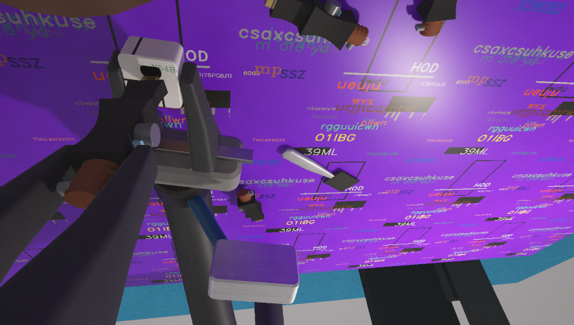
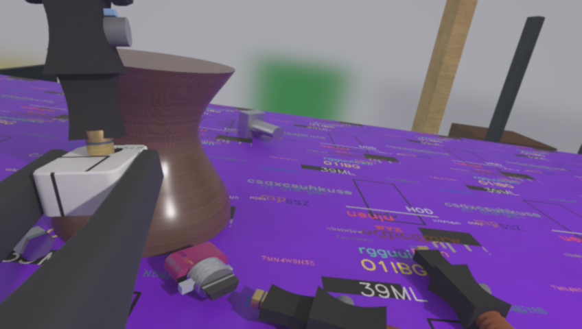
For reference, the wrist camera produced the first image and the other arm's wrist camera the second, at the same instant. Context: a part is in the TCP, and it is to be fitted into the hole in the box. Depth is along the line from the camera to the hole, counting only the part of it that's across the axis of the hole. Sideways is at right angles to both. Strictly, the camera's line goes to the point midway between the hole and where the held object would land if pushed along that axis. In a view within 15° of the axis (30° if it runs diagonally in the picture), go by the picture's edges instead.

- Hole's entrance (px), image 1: (150, 71)
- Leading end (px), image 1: (151, 80)
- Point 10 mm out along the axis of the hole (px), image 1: (145, 84)
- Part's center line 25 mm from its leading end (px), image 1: (135, 108)
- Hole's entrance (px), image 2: (108, 150)
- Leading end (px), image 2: (101, 153)
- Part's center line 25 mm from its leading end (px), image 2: (91, 87)
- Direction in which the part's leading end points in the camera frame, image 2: [0.03, 0.97, 0.22]
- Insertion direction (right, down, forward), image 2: [0.01, 0.94, 0.33]
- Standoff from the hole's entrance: 0 mm
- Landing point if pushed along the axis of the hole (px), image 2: (101, 154)
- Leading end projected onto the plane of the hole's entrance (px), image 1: (152, 79)
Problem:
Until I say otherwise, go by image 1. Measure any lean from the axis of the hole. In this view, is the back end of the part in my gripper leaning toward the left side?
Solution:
Yes
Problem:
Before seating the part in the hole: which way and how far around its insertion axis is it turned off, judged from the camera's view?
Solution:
counterclockwise 11°
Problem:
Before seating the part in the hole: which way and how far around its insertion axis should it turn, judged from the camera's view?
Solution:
clockwise 11°
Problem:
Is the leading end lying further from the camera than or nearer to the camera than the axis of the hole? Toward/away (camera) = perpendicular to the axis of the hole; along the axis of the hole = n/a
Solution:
Further
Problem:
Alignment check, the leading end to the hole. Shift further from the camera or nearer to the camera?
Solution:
Nearer
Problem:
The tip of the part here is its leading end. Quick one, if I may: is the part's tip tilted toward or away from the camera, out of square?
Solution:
Away
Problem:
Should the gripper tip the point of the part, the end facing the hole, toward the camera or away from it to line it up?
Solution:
Toward the camera
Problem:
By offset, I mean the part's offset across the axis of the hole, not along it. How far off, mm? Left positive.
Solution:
-2 mm
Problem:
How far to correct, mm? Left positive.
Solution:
2 mm
